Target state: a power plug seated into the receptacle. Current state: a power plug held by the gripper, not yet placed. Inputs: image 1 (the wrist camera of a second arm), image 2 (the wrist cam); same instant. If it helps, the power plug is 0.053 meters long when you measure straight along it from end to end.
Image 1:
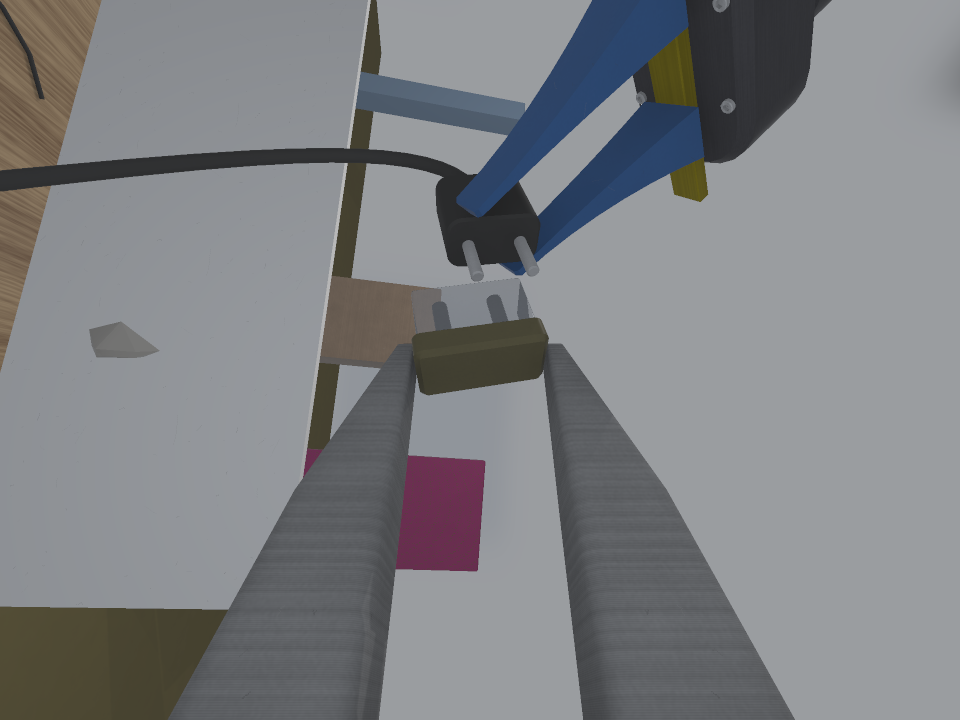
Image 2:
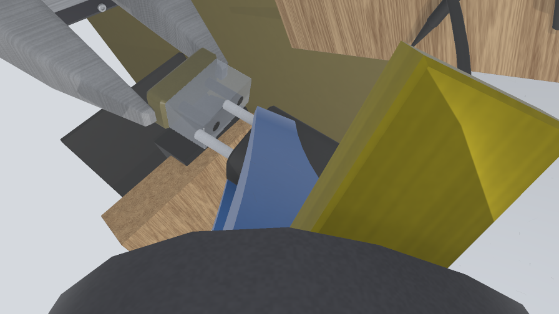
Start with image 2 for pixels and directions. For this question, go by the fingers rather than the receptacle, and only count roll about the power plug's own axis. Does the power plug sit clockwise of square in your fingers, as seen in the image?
No
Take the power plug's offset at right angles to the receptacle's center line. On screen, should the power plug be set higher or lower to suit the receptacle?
higher
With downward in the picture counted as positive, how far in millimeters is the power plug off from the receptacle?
+6 mm
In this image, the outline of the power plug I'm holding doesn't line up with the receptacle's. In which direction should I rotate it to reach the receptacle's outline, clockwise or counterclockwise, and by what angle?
Clockwise, 2°.
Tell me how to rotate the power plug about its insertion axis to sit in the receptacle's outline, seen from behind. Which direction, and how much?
Clockwise, 2 degrees
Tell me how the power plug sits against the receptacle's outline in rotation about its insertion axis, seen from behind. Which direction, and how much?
Counterclockwise, 2 degrees
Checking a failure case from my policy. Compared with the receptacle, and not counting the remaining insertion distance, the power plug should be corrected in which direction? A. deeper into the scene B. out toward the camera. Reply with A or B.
A
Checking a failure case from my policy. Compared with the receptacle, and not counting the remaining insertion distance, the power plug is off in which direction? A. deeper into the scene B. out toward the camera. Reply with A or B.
B
